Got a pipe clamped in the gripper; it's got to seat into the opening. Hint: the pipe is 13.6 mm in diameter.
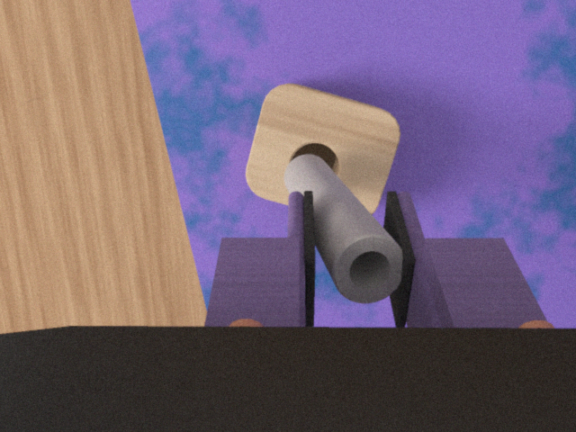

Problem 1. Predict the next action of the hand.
Swing the pipe's tail end 10 deg left and 5 deg toward the top of the picture, pivoting on its tip. Move the pipe 2 mm right and 1 mm toward the top of the picture. Then push it straight in.
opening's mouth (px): (314, 167)
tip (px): (307, 177)
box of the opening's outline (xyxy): [290, 143, 339, 191]
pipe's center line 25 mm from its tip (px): (324, 202)
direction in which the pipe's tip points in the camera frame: [-0.14, -0.32, 0.94]
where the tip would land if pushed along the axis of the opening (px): (307, 171)
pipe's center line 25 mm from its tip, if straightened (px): (307, 194)
